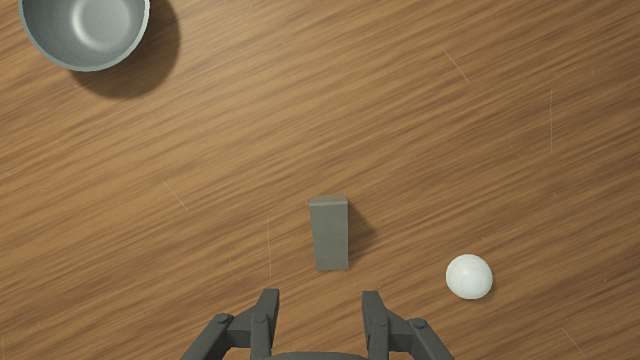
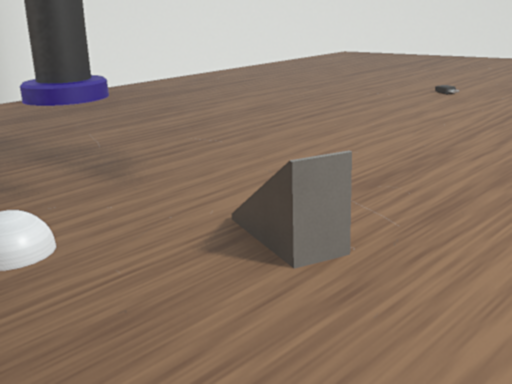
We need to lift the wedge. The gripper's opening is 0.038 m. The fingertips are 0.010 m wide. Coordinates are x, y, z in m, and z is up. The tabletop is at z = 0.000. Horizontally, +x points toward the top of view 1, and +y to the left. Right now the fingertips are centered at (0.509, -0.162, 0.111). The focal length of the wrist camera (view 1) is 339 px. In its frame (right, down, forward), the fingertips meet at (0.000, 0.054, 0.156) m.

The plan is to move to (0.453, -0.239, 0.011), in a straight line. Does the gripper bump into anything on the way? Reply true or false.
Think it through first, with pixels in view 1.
Path of the gripper's tip: (320, 297) to (422, 315)
Height above the table: 0.111 m to 0.011 m
Nothing is in the way.
Answer: false

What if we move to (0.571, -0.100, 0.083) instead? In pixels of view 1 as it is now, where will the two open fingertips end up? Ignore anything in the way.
(169, 161) and (240, 162)

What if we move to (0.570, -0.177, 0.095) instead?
(311, 164) and (388, 166)

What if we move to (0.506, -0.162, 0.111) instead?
(279, 303) and (361, 305)

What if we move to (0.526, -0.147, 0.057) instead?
(265, 233) and (327, 234)

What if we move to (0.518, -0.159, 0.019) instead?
(290, 232) and (342, 233)

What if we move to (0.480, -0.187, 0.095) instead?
(332, 340) and (406, 342)

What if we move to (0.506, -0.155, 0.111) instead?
(263, 302) and (345, 304)
